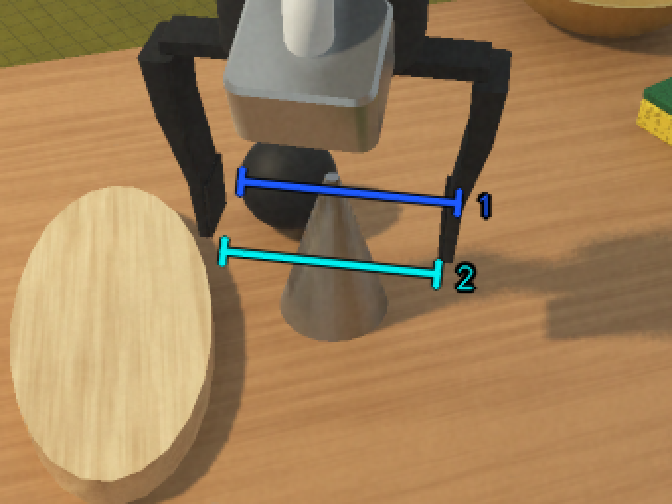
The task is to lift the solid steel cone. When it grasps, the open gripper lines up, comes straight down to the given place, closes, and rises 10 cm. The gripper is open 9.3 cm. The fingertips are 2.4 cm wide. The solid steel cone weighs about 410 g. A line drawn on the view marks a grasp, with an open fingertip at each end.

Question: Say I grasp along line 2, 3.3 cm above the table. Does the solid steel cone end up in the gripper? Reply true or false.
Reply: true
